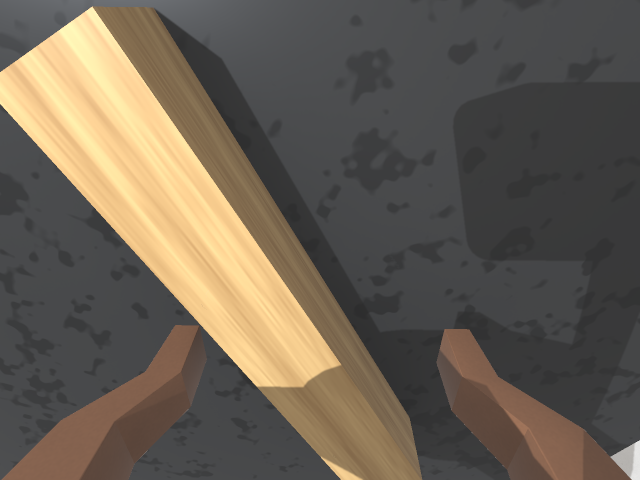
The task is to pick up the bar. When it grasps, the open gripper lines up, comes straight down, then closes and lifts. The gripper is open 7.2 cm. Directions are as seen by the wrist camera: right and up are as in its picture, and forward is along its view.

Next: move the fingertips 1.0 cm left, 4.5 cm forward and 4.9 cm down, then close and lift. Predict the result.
A finger hits the bar on the way in.

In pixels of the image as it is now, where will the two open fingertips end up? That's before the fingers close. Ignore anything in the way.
(212, 429) and (382, 432)
